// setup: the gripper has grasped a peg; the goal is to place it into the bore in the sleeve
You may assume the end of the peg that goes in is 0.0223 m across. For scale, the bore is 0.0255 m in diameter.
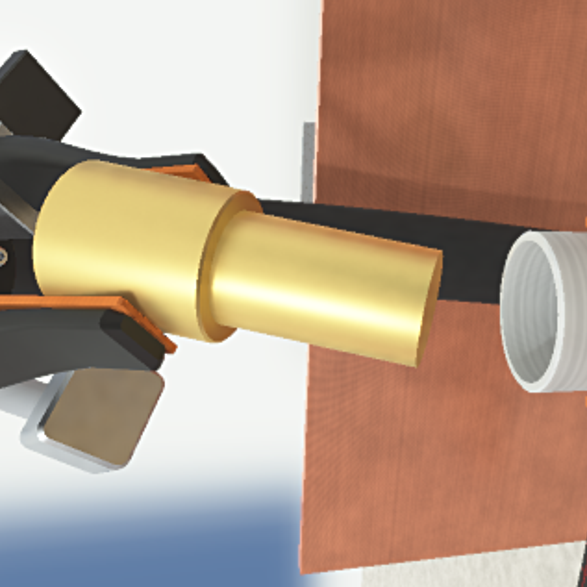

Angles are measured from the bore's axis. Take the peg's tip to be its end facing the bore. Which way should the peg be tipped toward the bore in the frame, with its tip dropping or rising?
rising
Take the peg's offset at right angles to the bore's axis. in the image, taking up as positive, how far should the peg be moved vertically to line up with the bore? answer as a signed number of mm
-0.6 mm
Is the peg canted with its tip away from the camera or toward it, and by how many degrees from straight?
Tip toward the camera, 19.8°
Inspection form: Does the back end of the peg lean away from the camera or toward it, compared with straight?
The back end leans 19.8° away from the camera.
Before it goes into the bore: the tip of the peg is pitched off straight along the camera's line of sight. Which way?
Toward the lens
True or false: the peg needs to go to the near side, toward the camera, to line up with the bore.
True
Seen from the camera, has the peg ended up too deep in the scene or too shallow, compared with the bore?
Too deep
